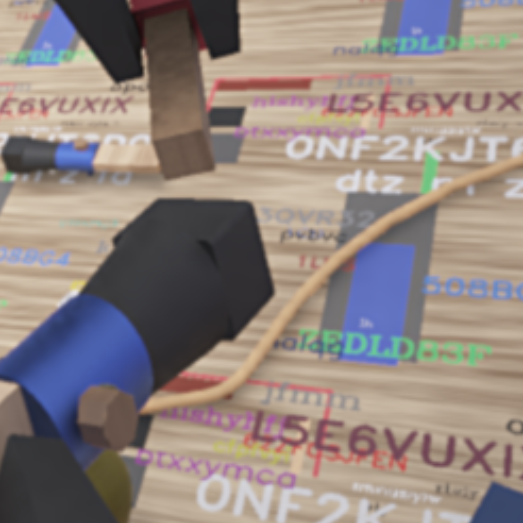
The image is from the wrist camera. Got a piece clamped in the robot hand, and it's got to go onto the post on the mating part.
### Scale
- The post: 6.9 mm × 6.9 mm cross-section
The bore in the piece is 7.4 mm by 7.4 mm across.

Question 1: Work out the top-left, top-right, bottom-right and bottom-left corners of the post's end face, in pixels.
(151, 140), (202, 128), (216, 170), (165, 181)

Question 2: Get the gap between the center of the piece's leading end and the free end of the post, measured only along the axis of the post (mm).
24.5

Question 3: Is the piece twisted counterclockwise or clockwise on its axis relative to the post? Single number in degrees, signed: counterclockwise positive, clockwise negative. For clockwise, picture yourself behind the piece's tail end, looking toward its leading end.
0

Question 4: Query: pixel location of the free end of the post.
(183, 155)

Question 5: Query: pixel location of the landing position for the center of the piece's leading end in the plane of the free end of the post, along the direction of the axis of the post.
(201, 140)

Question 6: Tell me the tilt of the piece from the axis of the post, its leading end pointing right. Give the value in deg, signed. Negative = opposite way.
+29

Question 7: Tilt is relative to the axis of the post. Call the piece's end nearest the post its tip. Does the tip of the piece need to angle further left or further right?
Further left

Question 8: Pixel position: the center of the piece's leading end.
(214, 245)

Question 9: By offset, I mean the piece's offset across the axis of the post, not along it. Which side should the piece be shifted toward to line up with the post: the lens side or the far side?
the far side
